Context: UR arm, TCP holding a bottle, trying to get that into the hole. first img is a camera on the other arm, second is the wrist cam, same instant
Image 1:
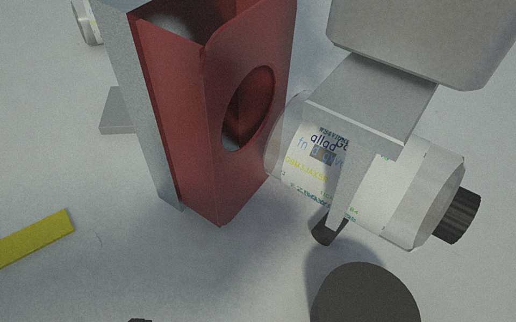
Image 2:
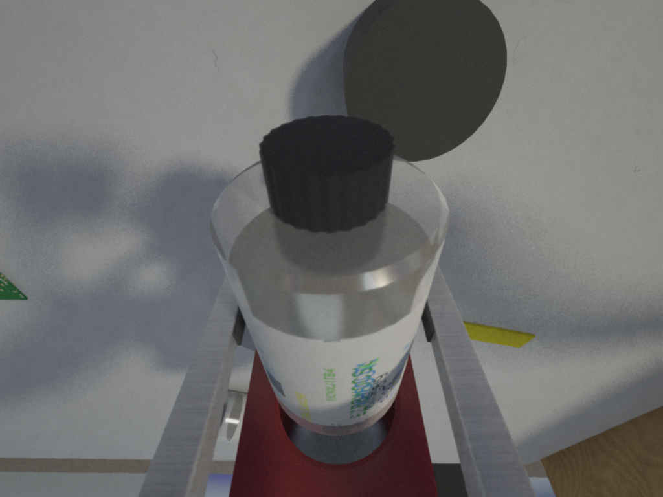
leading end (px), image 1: (287, 131)
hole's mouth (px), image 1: (251, 111)
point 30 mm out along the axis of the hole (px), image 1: (297, 133)
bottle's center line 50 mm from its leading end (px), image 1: (372, 174)
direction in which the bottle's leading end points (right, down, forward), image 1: [-0.82, -0.46, 0.34]
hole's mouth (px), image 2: (336, 393)
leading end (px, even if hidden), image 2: (335, 365)
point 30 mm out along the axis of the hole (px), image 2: (335, 363)
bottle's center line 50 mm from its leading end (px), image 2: (332, 287)
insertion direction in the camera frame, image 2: [0.03, 0.71, 0.70]
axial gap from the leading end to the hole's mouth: 23.7 mm
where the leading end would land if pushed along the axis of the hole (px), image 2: (336, 388)
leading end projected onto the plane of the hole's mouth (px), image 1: (251, 114)
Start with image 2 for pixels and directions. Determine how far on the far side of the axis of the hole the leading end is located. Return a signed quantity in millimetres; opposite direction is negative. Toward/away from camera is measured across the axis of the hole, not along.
+2.3
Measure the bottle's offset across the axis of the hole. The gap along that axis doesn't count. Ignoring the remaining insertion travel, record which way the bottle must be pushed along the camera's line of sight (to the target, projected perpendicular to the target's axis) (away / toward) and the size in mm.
Toward, 2.3 mm
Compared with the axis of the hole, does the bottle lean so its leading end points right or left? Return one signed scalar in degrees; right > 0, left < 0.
0
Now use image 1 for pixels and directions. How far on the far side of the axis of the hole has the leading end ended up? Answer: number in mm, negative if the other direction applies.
+1.7
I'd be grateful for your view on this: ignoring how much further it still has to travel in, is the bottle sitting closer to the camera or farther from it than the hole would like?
farther
